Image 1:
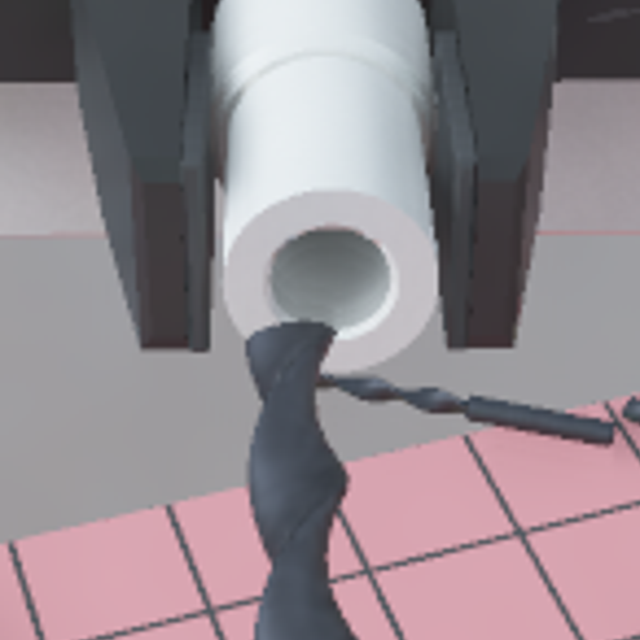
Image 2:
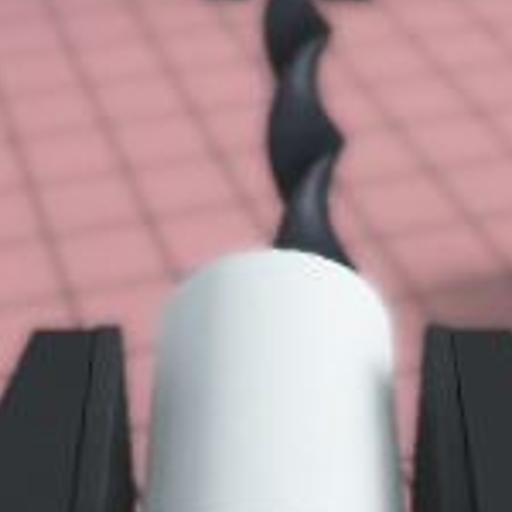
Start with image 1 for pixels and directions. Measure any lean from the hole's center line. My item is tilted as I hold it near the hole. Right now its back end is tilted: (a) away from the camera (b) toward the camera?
a
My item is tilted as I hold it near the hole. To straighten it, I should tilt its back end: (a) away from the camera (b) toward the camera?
b
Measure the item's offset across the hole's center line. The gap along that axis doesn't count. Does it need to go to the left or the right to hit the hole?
right
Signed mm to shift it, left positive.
-2.6 mm
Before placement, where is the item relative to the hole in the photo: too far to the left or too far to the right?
It's too far to the left.
